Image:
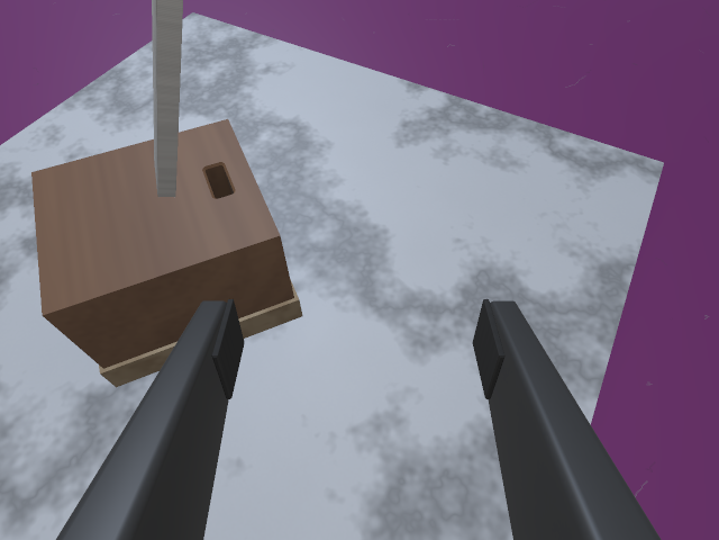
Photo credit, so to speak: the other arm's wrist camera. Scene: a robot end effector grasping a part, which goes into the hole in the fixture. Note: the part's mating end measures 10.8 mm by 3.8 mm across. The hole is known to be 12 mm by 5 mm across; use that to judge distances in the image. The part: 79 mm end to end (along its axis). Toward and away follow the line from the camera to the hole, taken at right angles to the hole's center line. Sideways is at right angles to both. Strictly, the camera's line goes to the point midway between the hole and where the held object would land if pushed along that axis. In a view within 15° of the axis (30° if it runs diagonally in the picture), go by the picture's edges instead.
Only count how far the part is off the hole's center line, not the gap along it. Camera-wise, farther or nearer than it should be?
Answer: Nearer
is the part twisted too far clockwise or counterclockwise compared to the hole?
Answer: clockwise
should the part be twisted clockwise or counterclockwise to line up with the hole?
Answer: counterclockwise
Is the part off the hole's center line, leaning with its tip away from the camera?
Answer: yes
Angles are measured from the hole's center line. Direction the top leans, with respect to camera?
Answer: Toward the camera.
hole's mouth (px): (218, 179)
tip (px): (164, 180)
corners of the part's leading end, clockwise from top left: (154, 162), (171, 163), (175, 198), (157, 198)
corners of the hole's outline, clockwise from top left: (204, 168), (222, 162), (233, 192), (214, 197)
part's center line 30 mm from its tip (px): (165, 67)
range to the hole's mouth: 13.3 cm
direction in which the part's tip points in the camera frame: [-0.33, 0.53, 0.78]
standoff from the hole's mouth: 1.13 cm
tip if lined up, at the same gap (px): (207, 146)
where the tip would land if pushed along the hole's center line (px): (180, 212)
